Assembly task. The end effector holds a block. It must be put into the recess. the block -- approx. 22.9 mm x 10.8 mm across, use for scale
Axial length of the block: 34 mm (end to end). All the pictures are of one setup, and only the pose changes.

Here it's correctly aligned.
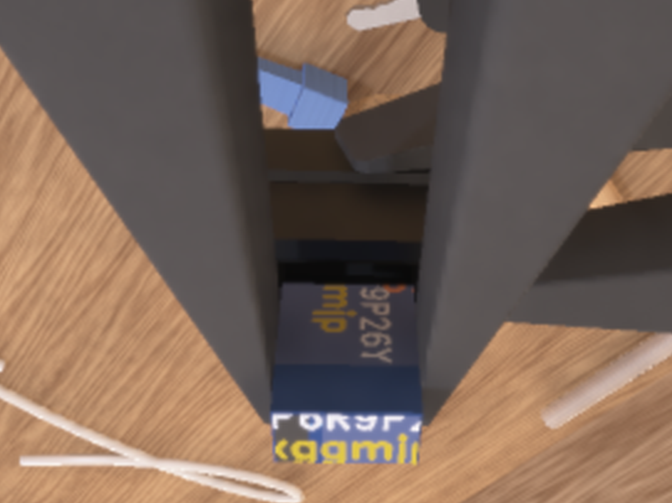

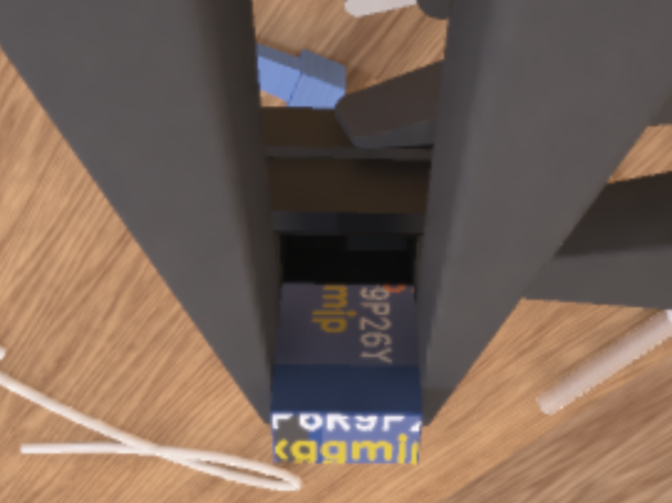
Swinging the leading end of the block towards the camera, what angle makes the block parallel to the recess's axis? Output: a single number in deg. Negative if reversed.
0

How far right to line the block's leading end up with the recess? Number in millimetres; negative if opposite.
0.1

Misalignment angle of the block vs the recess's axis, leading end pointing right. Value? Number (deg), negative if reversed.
0
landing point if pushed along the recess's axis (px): x=347, y=275

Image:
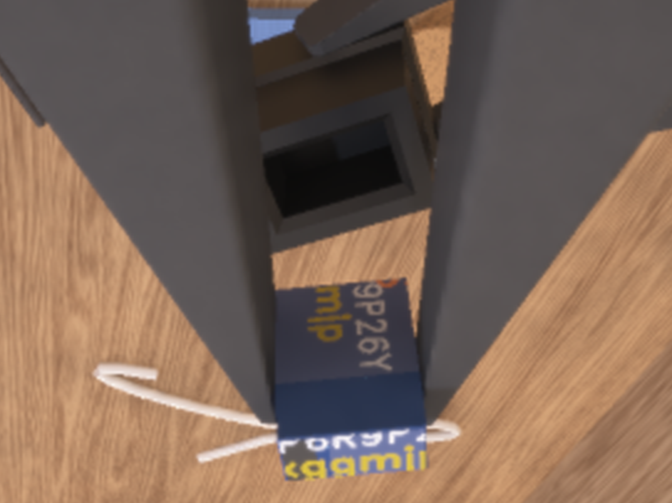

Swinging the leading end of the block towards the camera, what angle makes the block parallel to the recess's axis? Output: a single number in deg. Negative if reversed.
-6

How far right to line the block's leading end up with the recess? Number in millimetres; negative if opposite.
-2.2

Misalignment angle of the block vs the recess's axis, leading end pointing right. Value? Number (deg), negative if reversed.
-3
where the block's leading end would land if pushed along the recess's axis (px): x=342, y=210

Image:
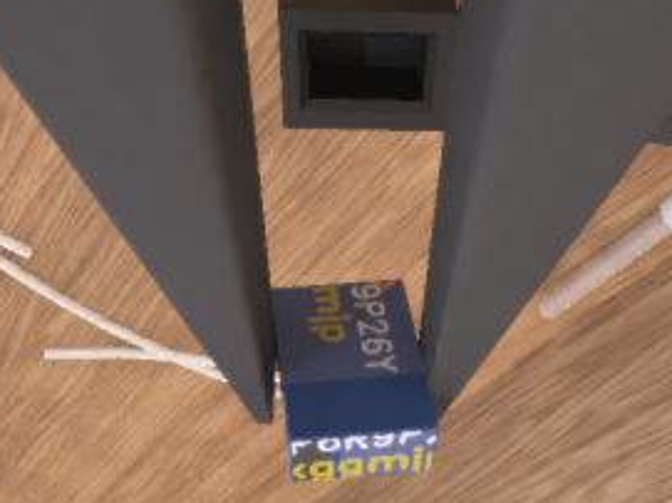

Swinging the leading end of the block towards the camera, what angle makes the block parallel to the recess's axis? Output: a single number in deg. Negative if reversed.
-6

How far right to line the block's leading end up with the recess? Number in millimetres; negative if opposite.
5.6

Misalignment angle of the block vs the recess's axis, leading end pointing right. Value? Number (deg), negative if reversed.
-8
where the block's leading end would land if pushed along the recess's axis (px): x=341, y=123

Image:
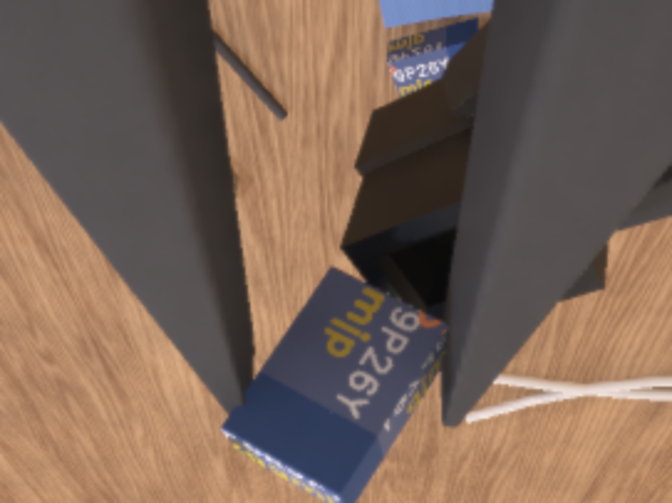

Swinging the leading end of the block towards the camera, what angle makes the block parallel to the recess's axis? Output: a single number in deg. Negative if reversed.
-20

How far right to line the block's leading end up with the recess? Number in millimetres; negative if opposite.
11.2

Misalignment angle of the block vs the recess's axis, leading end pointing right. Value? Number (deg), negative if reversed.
18
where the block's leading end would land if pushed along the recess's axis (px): x=398, y=287
